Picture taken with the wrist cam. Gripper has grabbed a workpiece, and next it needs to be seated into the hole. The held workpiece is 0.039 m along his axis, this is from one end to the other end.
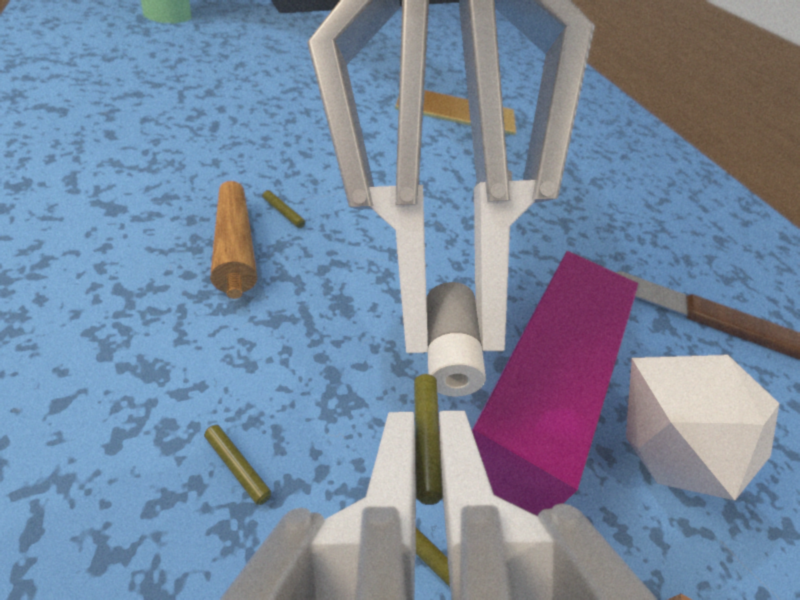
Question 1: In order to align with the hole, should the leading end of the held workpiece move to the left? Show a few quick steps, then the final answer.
Leading end at (425, 378), hole at (457, 381)
Gap along the axis ≈ 0.2 mm
Pushed straight in, it lands at (425, 378)
Its miss has a component of 31.6 px to the left
Scale that way ≈ 3.13 px/mm
Offset = 31.6 / 3.13 = 10.1 mm
Final answer: No
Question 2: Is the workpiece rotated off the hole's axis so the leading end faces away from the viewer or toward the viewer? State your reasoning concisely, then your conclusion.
Leading end at (425, 378)
30 mm back along its center line: (428, 466)
If it were straight, that would be at (427, 468)
The difference has a component of 1.5 px toward the viewer
At about 1.67 px/mm, that's 1.5 / 1.67 = 0.9 mm
Its tail end leans asin(0.9 / 30) = 2° that way, so its leading end points away from the viewer
Final answer: Away
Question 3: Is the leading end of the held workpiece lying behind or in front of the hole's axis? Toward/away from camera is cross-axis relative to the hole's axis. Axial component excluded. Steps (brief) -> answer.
Leading end at (425, 378), hole at (457, 381)
Gap along the axis ≈ 0.2 mm
Pushed straight in, it lands at (425, 378)
Its miss has a component of 4.4 px toward the viewer
Scale that way ≈ 1.83 px/mm
Offset = 4.4 / 1.83 = 2.4 mm
Final answer: In front
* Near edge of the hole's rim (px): (457, 374)
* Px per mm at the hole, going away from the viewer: 1.8
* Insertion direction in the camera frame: [0.01, -0.71, 0.70]
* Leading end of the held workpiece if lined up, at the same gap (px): (457, 381)
